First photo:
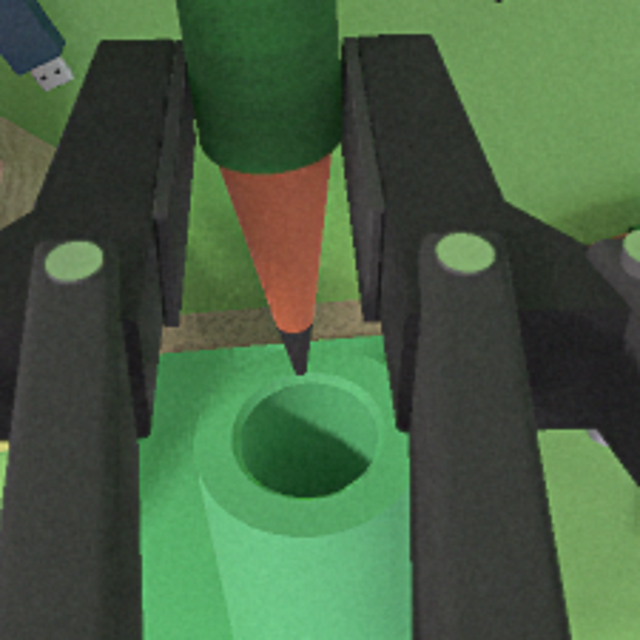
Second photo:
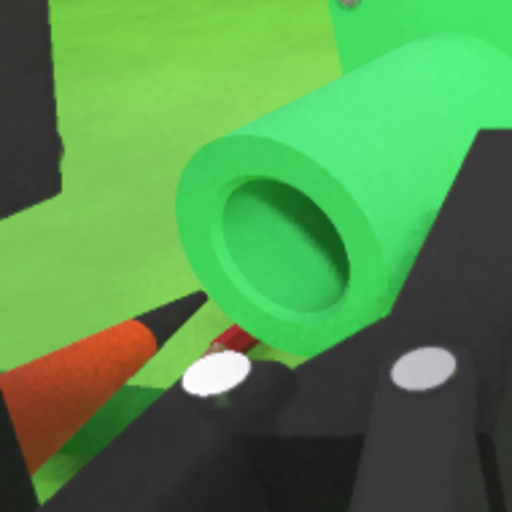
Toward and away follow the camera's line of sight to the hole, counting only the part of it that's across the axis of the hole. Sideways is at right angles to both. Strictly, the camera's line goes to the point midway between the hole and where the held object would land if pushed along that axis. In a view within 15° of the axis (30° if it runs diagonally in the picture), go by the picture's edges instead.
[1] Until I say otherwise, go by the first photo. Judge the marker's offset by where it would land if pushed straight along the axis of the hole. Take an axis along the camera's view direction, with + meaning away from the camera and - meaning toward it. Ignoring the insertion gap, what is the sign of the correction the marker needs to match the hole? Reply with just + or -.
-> +
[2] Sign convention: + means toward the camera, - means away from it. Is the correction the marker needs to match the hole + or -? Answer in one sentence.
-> The correction is -.
